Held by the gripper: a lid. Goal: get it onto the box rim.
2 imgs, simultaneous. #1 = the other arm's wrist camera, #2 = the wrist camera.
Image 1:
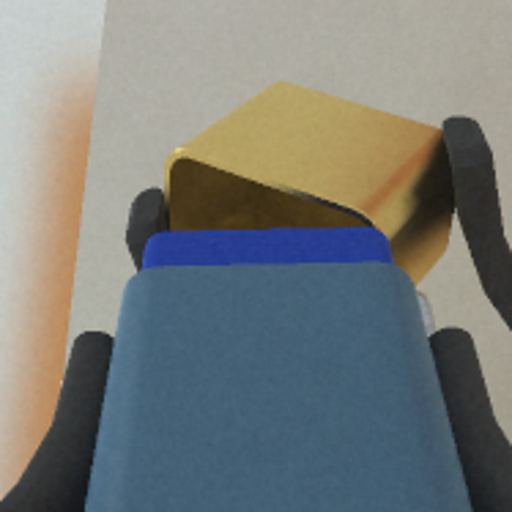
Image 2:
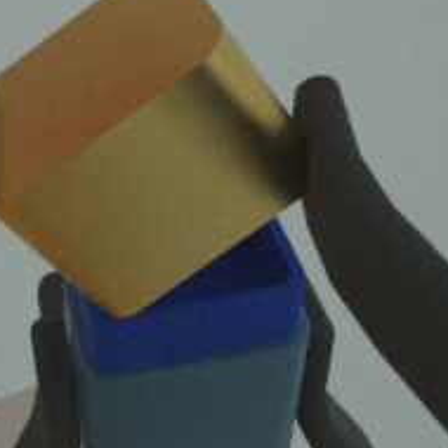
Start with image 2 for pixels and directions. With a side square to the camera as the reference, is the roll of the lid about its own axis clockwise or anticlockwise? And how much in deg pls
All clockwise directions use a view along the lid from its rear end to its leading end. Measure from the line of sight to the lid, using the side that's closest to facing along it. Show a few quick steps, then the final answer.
Across its leading end, its midline runs from (87, 267) to (293, 121)
Square to the camera, that would run from (94, 282) to (281, 110)
So it's rolled about 10° clockwise
Answer: 10° clockwise
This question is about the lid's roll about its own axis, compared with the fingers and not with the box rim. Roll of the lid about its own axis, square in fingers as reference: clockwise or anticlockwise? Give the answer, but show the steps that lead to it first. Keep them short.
Across its leading end, its midline runs from (87, 267) to (293, 121)
Square in the fingers, that would run from (83, 234) to (306, 151)
So it's rolled about 20° anticlockwise
Answer: anticlockwise
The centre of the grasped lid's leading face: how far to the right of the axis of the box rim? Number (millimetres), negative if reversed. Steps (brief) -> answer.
Leading end at (188, 195), box rim at (184, 251)
Gap along the axis ≈ 13.0 mm
Pushed straight on, it lands at (186, 253)
Its miss has a component of 1.6 px to the right
Scale that way ≈ 6.1 px/mm
Offset = 1.6 / 6.1 = 0.3 mm
Answer: 0.3
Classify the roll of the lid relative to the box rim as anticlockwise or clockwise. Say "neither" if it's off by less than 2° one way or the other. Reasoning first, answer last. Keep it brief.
Across its leading end, its midline runs from (87, 267) to (293, 121)
Matched to the box rim, that would run from (85, 261) to (297, 127)
So it's rolled about 4° anticlockwise
Answer: anticlockwise
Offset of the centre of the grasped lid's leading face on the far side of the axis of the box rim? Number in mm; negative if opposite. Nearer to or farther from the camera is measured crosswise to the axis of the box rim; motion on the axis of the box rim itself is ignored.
-0.4
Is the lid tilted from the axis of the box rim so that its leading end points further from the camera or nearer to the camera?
further
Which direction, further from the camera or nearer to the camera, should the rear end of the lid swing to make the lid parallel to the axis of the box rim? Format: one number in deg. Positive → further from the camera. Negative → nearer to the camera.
10
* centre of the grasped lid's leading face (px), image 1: (265, 252)
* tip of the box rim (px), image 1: (267, 295)
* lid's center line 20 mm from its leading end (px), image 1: (325, 197)
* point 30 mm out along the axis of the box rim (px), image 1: (264, 198)
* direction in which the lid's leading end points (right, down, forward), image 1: [-0.51, 0.49, -0.71]
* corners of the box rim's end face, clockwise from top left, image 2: (67, 219), (262, 188), (312, 286), (93, 326)
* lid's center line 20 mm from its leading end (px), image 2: (120, 120)
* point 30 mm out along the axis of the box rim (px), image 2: (190, 108)
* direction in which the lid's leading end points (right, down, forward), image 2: [0.55, 0.64, 0.54]
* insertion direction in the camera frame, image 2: [0.02, 0.83, 0.56]
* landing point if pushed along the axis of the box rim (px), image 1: (266, 298)
